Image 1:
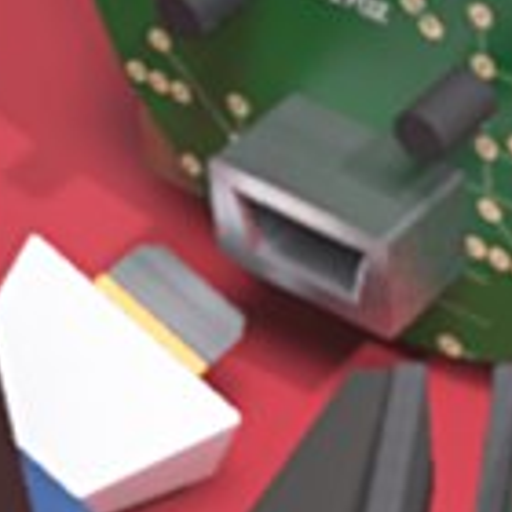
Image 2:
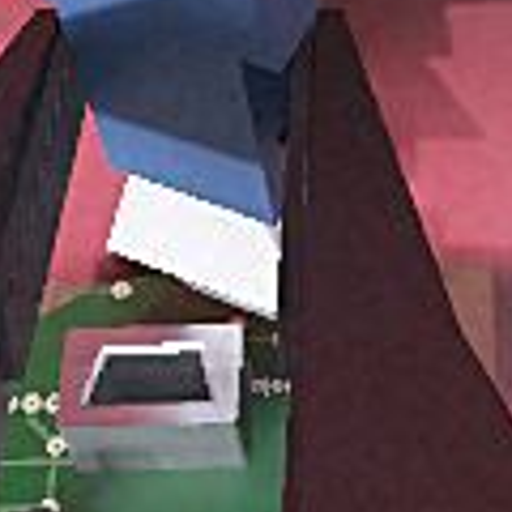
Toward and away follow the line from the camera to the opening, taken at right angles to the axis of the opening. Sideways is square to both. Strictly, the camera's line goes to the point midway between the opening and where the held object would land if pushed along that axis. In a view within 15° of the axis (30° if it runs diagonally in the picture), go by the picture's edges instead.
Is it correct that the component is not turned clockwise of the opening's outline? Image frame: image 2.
No

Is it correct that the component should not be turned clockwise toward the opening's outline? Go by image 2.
Yes

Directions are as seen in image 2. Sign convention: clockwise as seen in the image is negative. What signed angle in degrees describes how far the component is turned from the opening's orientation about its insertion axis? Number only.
-24

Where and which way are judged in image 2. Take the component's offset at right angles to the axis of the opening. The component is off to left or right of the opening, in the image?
Right

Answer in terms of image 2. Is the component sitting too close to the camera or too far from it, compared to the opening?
Too far
